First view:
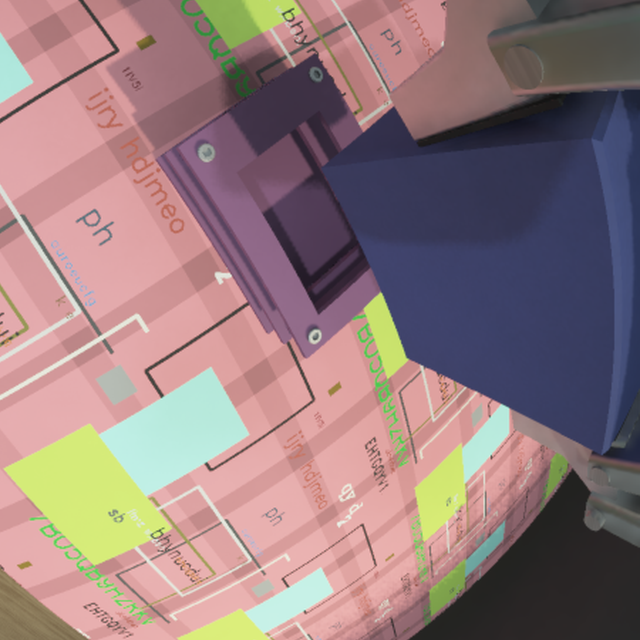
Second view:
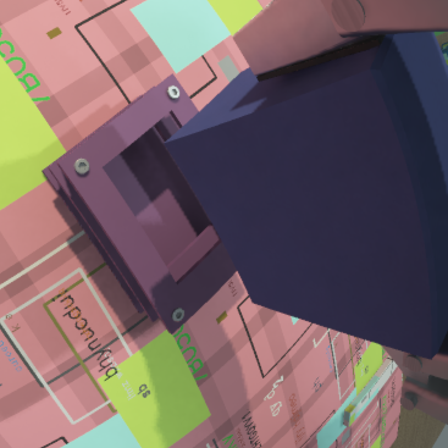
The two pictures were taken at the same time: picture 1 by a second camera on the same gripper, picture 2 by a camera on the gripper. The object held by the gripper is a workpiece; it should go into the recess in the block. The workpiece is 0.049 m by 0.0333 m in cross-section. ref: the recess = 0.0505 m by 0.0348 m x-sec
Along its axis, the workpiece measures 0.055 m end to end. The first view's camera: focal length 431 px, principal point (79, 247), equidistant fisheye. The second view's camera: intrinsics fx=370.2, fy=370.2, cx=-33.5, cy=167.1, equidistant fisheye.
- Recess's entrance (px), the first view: (323, 213)
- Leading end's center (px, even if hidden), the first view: (416, 225)
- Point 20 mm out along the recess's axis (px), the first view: (364, 214)
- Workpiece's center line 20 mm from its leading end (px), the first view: (484, 231)
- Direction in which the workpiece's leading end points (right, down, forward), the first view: [-0.03, -0.09, 1.00]
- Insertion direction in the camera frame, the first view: [-0.03, -0.09, 1.00]
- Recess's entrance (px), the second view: (178, 197)
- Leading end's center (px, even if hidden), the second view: (252, 186)
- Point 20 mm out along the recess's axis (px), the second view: (210, 195)
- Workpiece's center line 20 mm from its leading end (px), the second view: (309, 181)
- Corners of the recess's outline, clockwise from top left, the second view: (102, 167), (171, 109), (239, 222), (177, 285)
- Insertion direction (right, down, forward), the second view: [0.03, 0.09, 1.00]
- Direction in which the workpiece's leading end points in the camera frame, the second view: [0.03, 0.09, 1.00]
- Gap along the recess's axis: 39.7 mm
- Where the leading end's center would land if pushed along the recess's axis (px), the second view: (178, 192)
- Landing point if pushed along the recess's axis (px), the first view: (323, 218)
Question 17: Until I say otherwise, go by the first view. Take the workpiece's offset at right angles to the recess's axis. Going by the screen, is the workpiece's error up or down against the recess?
The error is down on the screen.
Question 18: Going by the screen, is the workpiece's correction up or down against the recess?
The correction is up on the screen.
